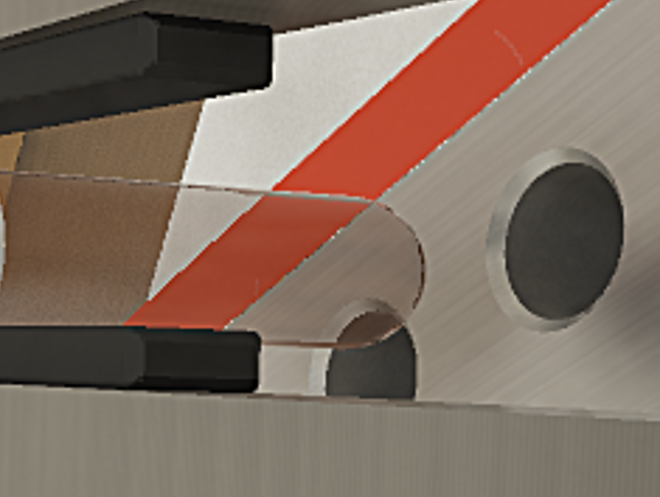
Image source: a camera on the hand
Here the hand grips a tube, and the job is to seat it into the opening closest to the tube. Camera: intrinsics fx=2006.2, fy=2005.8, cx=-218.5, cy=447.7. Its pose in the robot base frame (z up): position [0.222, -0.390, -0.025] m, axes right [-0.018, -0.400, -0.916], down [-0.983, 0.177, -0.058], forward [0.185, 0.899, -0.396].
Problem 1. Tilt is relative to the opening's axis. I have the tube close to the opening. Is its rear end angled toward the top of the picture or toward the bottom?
Bottom

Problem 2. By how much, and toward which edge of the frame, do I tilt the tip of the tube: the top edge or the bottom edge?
2.7° toward the bottom edge

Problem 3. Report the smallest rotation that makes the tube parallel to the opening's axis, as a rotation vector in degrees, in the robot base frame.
[1, 3, 0]

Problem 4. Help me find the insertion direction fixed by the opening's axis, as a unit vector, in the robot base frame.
[0.00, 0.00, -1.00]

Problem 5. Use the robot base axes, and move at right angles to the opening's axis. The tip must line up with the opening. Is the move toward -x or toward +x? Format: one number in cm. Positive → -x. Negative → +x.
-0.2

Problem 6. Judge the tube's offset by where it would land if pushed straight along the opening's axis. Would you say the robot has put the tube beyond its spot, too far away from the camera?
Yes

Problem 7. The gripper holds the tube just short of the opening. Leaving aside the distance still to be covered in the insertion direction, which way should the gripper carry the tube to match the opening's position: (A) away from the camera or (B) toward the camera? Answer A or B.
B

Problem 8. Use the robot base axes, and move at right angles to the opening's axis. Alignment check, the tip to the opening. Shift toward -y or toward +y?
-y
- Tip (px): [405, 276]
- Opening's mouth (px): [552, 240]
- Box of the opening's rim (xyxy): [494, 161, 613, 318]
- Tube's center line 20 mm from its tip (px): [104, 259]
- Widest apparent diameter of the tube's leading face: 69 px
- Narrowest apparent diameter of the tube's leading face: 46 px
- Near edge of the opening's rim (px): [612, 246]
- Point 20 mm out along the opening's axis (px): [264, 202]
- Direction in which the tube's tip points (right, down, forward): [0.92, 0.01, 0.39]
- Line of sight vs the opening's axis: 46.4 degrees
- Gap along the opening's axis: 0.8 cm
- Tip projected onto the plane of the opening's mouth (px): [511, 288]
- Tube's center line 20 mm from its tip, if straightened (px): [106, 241]
